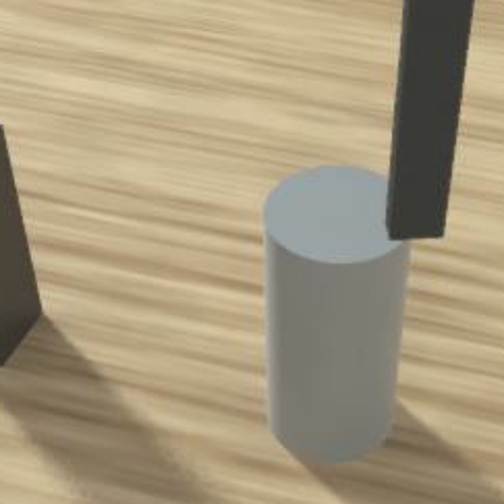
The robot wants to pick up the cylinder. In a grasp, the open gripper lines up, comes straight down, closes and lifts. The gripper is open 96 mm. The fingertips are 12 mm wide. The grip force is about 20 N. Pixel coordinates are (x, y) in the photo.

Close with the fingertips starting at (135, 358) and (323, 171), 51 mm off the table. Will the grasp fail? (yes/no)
yes
